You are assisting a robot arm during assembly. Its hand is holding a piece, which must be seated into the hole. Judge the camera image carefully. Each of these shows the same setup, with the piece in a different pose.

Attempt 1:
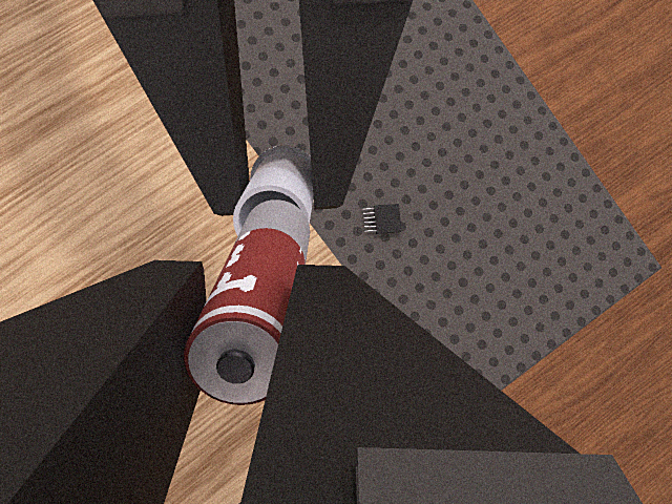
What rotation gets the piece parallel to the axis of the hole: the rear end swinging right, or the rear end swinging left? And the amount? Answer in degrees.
0°
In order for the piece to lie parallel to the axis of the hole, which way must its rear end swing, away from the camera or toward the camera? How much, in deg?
0°
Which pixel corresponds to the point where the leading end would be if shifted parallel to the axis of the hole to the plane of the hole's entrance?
(279, 223)

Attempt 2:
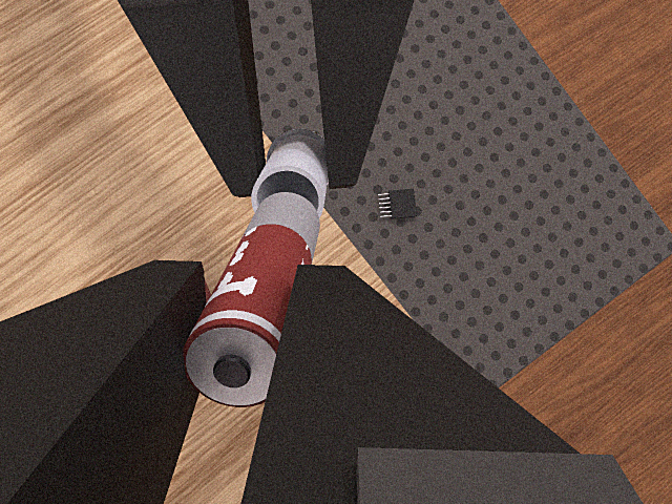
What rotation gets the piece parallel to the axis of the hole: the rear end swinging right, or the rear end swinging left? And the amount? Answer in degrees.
1° right
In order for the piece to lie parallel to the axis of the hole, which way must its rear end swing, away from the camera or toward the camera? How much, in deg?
2° toward
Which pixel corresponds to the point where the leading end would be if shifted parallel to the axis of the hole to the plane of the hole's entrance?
(292, 205)

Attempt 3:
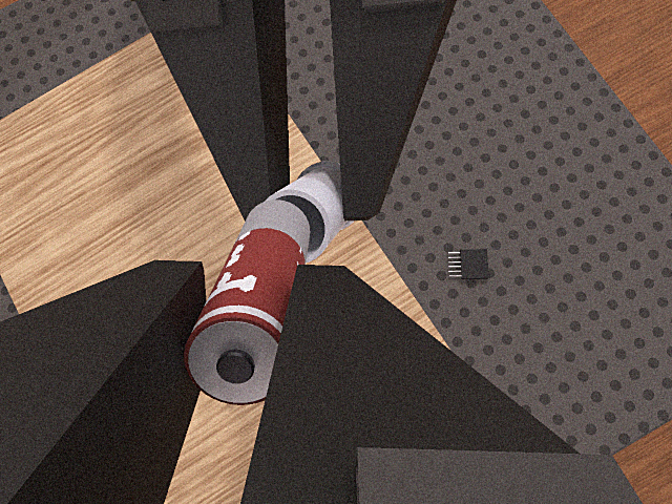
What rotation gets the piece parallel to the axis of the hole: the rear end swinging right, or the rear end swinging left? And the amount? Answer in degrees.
12° left
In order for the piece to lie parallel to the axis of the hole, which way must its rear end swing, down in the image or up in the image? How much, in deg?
6° up
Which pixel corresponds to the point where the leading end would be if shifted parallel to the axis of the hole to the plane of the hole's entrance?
(281, 227)

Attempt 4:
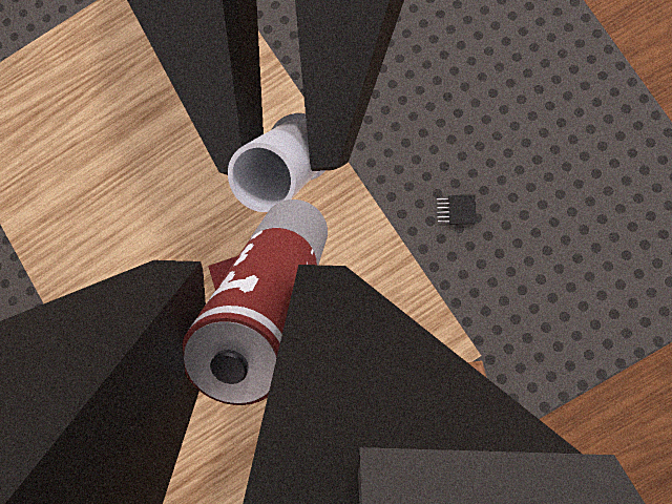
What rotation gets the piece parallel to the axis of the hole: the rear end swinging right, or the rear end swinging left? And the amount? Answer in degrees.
6° left
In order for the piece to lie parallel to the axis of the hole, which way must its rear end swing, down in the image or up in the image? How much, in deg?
0°
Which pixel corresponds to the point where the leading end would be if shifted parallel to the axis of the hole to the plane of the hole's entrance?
(310, 210)

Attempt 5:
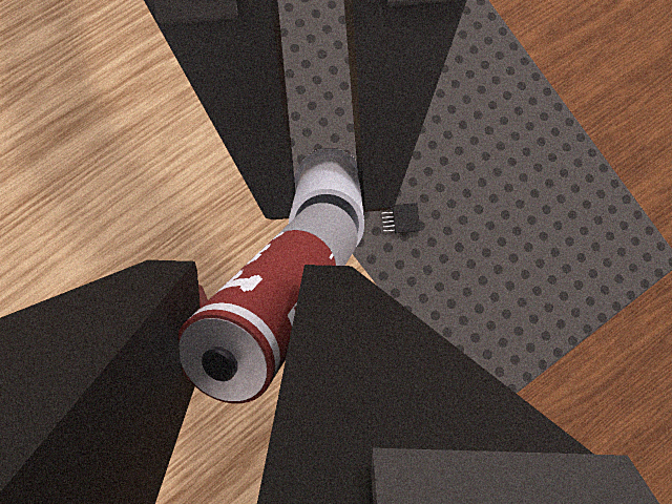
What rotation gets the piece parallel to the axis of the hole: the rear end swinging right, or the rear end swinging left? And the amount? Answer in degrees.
15° right
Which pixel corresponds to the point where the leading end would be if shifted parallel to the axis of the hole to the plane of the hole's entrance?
(326, 225)
